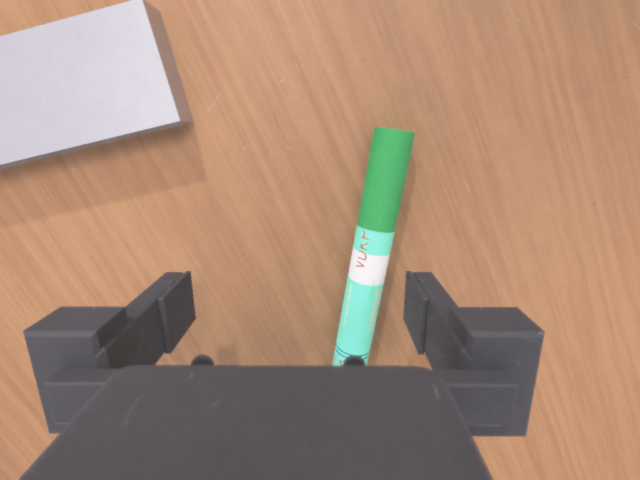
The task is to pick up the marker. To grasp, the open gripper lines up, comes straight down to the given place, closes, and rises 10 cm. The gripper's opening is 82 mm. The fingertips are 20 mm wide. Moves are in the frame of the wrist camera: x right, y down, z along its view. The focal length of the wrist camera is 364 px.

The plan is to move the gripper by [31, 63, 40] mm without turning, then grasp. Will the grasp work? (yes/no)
yes

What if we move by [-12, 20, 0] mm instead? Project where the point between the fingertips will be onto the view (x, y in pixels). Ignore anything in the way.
[267, 345]

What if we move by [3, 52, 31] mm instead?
[309, 393]

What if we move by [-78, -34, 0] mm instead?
[97, 208]
